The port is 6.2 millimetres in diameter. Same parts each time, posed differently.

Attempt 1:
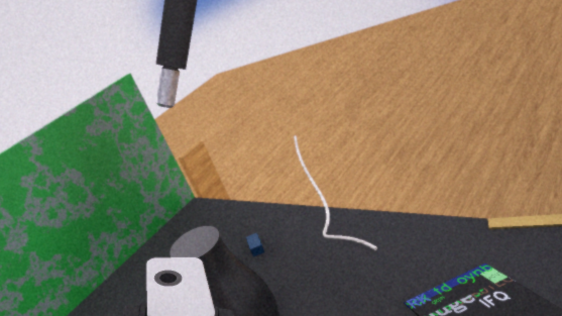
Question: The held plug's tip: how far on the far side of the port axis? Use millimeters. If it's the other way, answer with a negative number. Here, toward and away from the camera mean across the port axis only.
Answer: +1.7

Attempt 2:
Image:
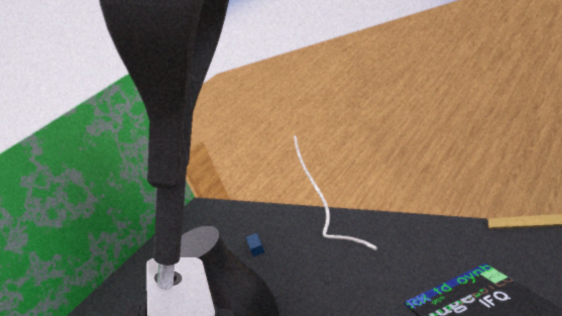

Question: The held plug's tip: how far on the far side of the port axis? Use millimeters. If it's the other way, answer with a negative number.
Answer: -5.3
